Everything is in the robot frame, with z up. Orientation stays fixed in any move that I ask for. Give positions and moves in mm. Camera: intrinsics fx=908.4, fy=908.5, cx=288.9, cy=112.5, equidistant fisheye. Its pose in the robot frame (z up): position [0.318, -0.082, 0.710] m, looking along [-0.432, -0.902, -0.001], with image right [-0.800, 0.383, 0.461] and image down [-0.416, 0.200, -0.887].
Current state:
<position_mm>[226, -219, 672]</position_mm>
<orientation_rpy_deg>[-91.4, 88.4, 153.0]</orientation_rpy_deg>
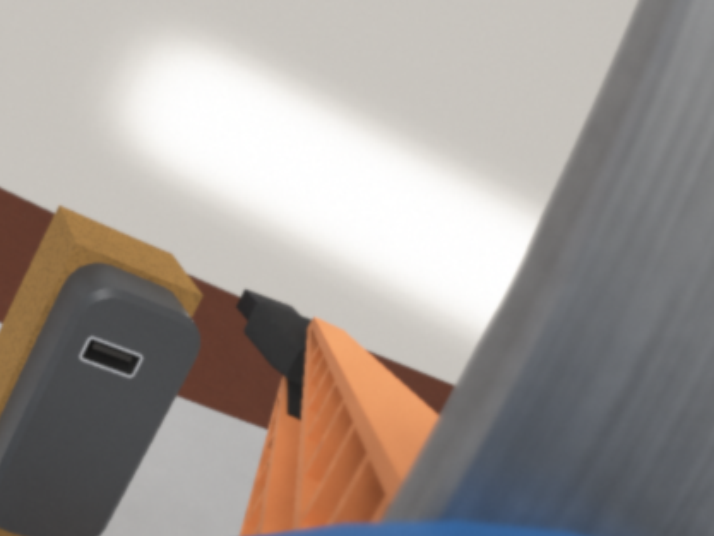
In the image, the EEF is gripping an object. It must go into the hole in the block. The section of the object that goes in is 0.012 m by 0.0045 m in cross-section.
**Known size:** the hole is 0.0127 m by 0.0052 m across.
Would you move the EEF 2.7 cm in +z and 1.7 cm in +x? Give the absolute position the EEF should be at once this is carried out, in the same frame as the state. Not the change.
[243, -219, 699]
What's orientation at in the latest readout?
[-91.4, 88.4, 153.0]
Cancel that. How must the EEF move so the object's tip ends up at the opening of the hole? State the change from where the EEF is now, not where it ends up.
[18, -18, -28]
